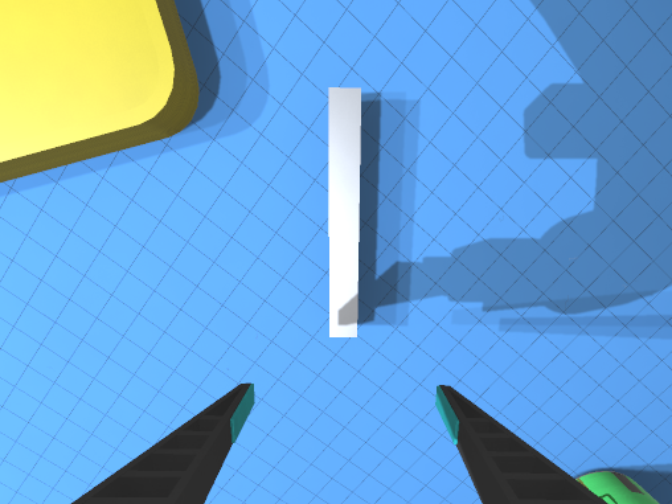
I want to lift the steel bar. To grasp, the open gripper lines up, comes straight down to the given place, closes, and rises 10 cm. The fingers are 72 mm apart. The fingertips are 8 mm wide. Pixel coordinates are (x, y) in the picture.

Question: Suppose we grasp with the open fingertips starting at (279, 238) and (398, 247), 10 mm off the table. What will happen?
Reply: It's held firmly, and lifts cleanly.
